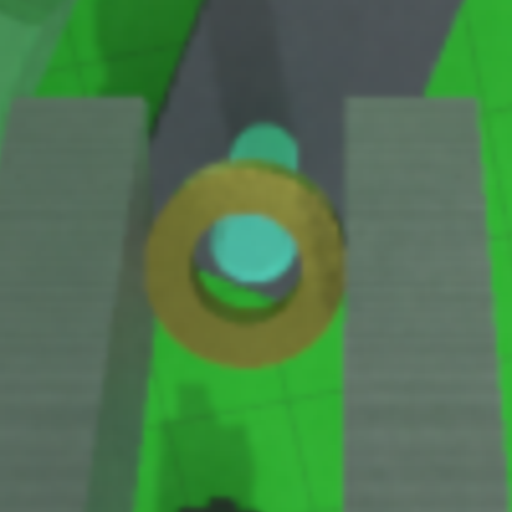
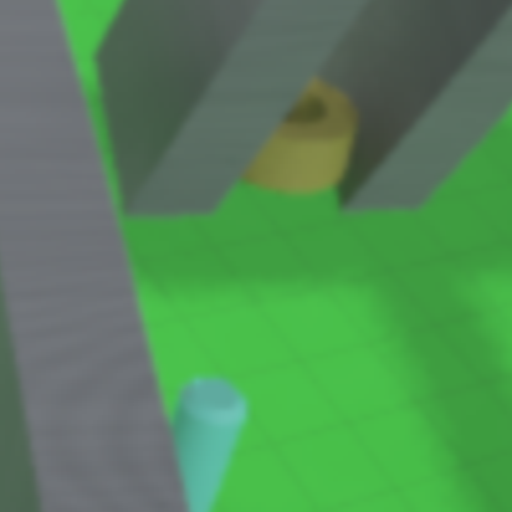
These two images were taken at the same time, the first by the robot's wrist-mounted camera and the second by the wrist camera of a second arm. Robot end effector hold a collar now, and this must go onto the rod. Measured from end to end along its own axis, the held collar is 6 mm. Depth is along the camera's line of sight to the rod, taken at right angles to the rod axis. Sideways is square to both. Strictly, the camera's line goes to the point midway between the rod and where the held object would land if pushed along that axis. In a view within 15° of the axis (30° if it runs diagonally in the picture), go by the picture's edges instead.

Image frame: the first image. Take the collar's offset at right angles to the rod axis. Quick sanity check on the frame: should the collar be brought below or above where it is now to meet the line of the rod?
Below
